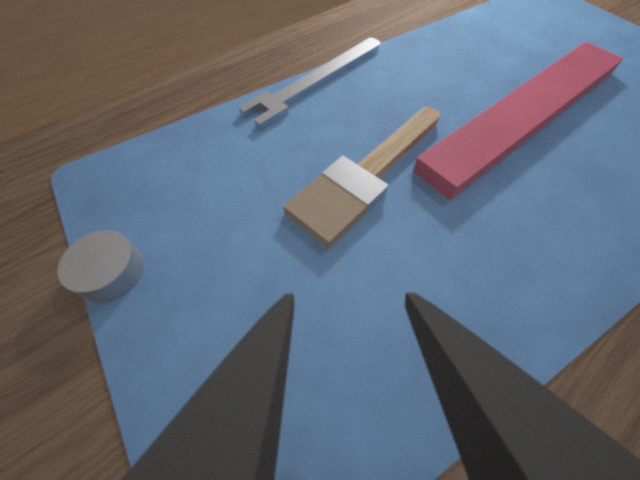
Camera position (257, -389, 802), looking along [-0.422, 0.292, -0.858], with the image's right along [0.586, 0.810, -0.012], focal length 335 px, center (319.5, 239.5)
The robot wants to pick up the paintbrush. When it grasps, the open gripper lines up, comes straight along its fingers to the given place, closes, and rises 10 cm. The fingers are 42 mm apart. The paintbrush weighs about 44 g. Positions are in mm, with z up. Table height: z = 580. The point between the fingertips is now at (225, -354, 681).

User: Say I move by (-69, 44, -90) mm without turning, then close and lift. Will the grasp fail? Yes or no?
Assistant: Yes

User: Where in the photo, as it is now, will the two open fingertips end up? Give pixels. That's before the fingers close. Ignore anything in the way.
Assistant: (301, 239) and (358, 238)

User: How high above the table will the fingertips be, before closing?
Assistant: 10 mm

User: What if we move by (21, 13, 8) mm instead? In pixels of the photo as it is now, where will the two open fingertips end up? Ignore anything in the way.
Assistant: (358, 318) and (480, 317)

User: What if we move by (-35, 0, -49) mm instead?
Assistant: (266, 283) and (342, 282)

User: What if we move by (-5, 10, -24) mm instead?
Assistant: (310, 297) and (402, 296)

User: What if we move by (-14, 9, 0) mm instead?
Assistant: (294, 261) and (398, 260)
